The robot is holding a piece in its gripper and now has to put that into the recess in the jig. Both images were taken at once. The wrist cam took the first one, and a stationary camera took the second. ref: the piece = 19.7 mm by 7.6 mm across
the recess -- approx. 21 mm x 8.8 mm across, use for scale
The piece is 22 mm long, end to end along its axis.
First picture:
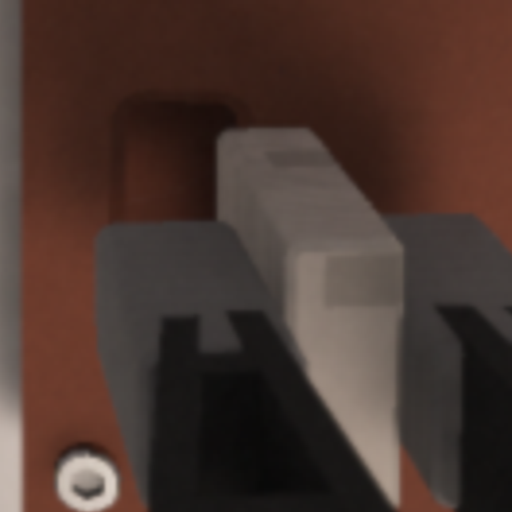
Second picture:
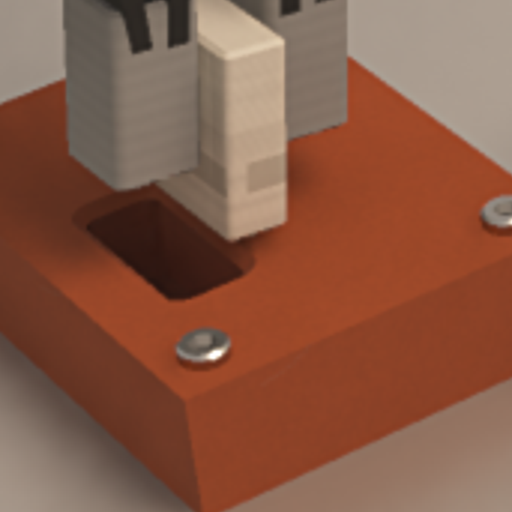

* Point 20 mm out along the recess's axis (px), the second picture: (136, 78)
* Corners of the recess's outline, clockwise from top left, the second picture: (78, 214), (150, 184), (249, 265), (175, 297)
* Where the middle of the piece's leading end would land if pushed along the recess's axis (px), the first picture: (260, 232)
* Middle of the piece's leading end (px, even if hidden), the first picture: (264, 245)
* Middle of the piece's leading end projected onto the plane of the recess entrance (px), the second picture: (213, 217)
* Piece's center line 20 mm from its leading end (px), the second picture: (206, 29)

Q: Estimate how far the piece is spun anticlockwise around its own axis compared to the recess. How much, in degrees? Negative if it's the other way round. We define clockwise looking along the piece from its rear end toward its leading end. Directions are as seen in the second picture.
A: 1
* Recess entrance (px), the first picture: (181, 231)
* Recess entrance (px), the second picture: (162, 239)

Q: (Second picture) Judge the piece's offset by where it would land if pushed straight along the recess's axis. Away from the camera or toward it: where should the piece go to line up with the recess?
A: Toward it
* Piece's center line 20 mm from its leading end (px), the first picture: (336, 369)
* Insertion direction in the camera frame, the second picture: [0.05, 0.85, 0.52]

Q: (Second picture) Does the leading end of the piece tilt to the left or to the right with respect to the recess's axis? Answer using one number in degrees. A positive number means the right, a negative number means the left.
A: -6
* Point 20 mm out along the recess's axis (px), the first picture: (199, 346)
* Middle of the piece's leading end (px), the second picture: (210, 197)
